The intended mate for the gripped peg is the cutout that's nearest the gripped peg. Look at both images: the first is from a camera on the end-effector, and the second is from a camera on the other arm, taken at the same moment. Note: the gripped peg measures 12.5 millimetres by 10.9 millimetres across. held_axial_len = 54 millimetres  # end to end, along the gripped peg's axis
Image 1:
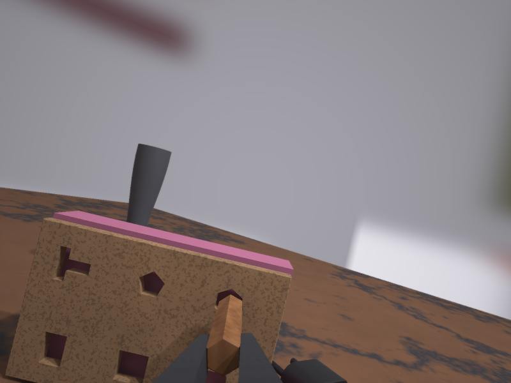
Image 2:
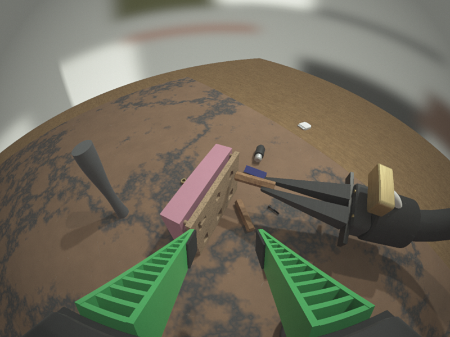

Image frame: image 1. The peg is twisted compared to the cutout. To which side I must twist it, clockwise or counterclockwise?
Clockwise
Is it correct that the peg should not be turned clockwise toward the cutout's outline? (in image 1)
No
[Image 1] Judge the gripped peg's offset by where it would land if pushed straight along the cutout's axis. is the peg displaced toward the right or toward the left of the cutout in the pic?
toward the right
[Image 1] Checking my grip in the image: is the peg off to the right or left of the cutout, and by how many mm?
Right, 1 mm
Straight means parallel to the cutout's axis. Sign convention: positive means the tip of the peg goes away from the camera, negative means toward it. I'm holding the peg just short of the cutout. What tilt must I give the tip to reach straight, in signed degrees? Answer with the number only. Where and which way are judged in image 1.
-2.1
